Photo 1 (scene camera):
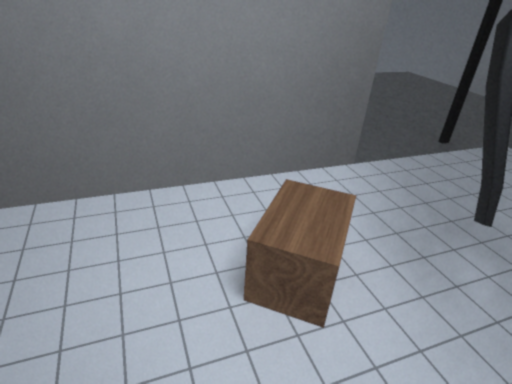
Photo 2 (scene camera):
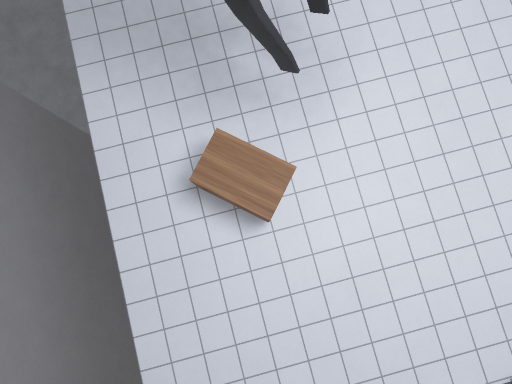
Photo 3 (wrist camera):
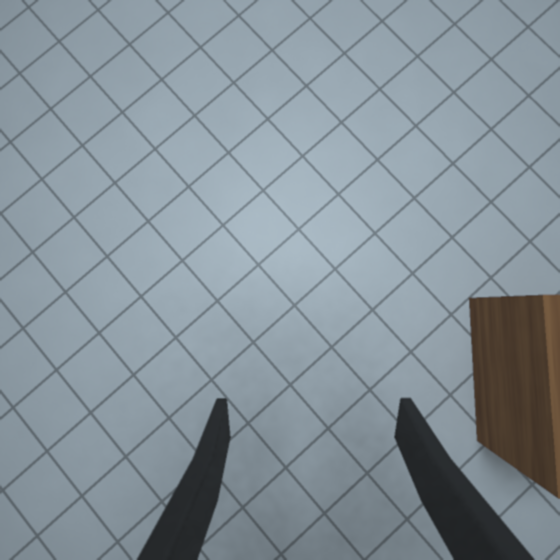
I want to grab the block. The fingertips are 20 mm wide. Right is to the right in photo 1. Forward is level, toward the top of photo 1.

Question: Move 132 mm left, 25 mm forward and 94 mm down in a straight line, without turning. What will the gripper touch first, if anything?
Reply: The block
